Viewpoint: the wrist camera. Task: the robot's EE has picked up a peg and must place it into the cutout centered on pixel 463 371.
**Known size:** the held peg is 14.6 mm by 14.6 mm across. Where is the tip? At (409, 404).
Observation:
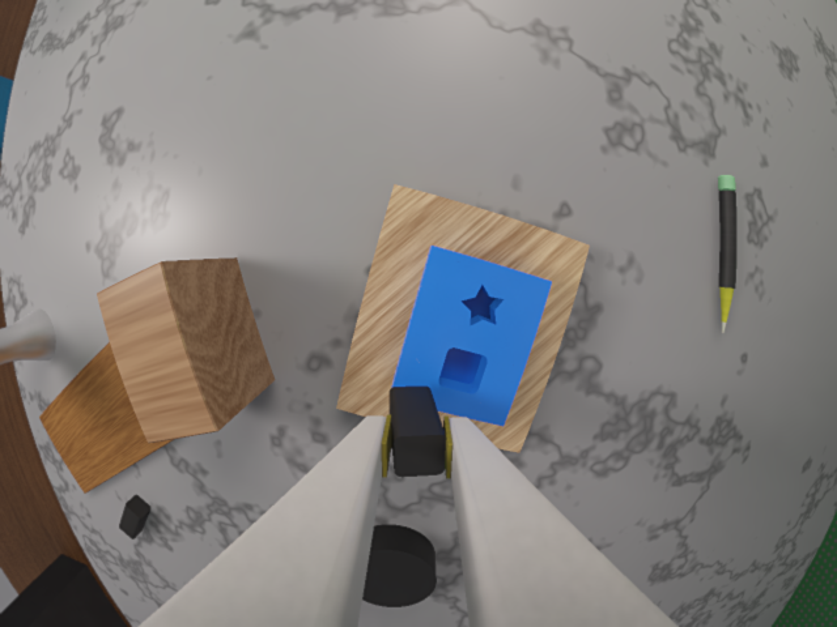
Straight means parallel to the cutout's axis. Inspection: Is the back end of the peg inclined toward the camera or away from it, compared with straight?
The back end is inclined 8° away from the camera.

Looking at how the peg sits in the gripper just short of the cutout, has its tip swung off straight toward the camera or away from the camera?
Its tip has swung 8° toward the camera.

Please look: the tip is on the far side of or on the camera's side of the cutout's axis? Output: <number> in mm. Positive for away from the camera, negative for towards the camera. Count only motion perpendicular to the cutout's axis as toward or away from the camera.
8.5

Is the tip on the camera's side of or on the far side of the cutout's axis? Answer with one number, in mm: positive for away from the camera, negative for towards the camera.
8.5

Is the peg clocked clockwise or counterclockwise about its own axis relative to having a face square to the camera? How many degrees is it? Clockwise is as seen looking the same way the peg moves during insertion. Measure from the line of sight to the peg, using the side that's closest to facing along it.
10° clockwise

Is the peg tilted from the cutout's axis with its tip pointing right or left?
Left

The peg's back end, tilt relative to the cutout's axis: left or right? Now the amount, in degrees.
6° right

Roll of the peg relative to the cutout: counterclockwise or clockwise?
Counterclockwise

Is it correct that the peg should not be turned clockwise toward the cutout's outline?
No

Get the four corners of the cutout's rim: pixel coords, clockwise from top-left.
(448, 346), (489, 356), (476, 395), (436, 385)

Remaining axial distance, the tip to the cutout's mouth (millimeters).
4.3 mm

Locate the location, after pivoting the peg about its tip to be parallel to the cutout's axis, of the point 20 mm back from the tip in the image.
(408, 429)

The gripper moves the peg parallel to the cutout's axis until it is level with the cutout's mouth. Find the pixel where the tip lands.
(410, 400)
